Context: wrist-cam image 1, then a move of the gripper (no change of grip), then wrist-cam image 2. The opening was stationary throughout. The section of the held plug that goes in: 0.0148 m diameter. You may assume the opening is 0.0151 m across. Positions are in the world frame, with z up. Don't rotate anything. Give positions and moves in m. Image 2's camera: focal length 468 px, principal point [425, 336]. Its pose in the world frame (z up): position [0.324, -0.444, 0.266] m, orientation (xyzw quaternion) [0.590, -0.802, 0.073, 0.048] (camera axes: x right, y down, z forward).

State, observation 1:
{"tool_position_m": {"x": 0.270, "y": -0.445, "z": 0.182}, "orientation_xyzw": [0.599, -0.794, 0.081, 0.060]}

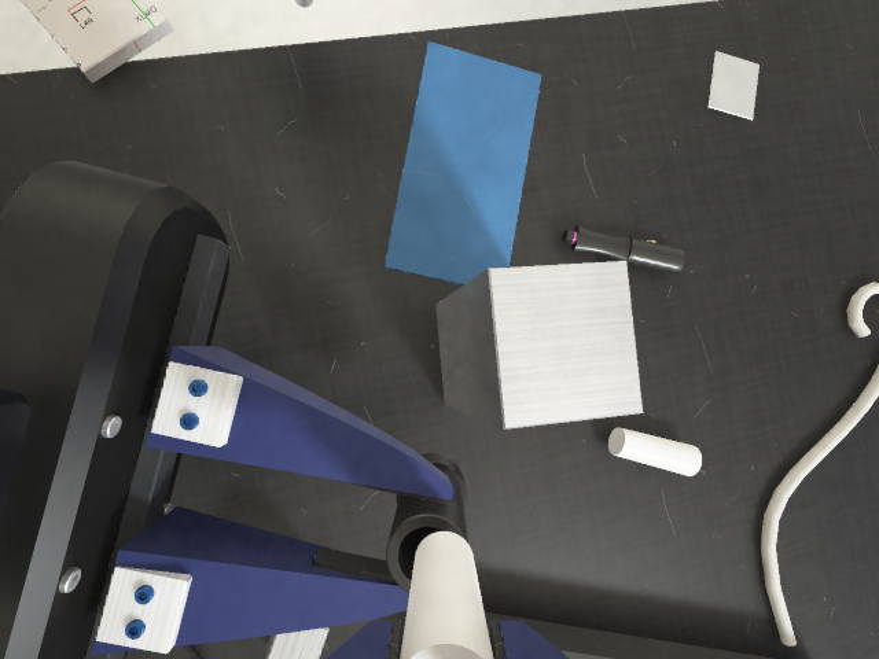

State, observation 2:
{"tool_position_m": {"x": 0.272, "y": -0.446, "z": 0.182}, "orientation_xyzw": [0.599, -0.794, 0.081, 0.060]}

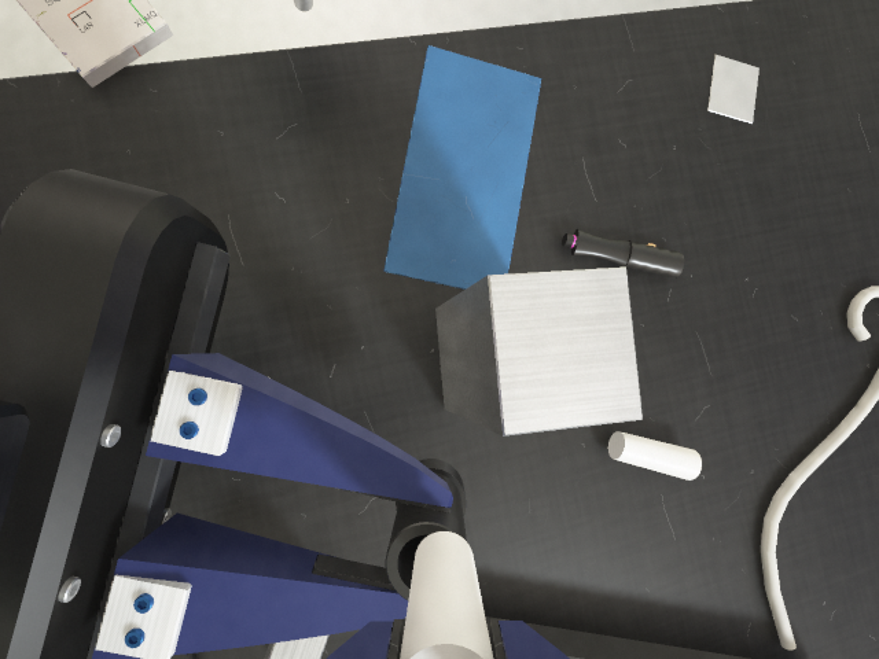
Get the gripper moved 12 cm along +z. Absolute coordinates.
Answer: {"x": 0.272, "y": -0.446, "z": 0.302}
